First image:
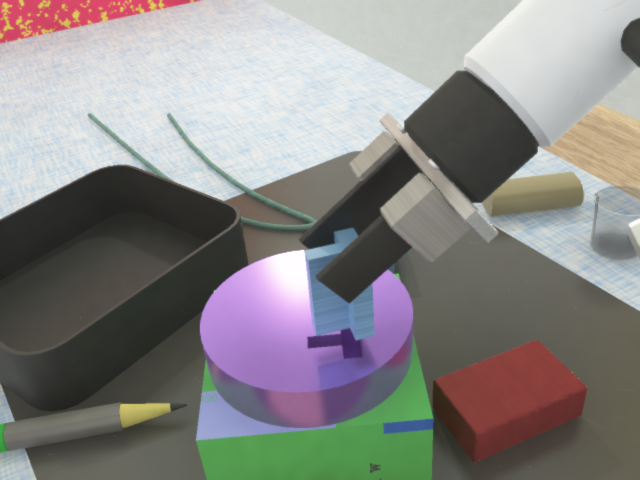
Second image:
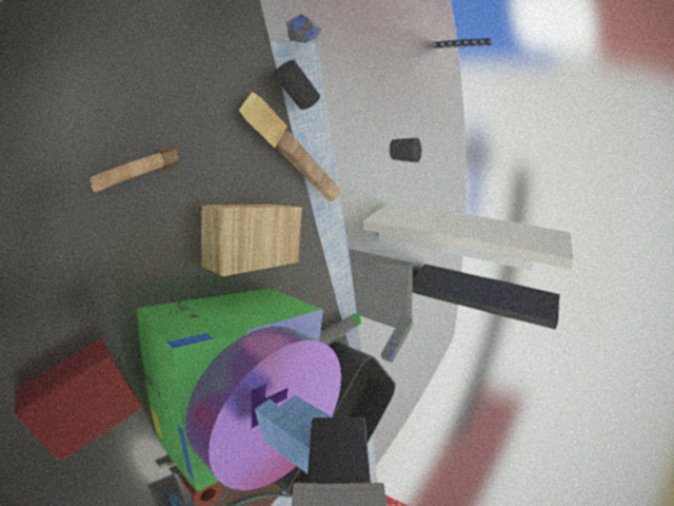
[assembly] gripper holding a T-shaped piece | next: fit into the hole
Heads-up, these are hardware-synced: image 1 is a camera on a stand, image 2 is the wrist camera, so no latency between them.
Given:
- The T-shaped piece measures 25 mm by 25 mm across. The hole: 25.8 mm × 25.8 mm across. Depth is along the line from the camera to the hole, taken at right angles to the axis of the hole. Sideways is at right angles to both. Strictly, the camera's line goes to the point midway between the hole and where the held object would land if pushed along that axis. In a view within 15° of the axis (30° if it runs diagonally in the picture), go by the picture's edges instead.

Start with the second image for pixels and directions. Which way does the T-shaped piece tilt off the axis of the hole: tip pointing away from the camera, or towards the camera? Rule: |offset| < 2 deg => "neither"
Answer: neither
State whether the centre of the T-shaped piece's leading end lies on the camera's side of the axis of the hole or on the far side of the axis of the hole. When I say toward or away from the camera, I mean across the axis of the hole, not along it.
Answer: camera's side
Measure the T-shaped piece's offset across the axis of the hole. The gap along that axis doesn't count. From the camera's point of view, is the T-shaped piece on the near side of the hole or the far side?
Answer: The near side.
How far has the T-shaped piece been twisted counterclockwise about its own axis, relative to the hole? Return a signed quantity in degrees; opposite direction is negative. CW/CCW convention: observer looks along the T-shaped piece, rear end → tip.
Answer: 13
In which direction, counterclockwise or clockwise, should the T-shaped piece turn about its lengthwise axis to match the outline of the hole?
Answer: clockwise
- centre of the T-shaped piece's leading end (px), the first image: [340, 324]
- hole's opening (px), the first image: [334, 340]
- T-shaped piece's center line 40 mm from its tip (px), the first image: [334, 255]
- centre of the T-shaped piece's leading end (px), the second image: [278, 412]
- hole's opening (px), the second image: [270, 401]
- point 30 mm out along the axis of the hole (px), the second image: [313, 430]
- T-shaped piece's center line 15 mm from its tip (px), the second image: [300, 427]
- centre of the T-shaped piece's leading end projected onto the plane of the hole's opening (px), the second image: [265, 403]
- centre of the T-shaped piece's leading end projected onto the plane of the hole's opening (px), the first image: [341, 339]
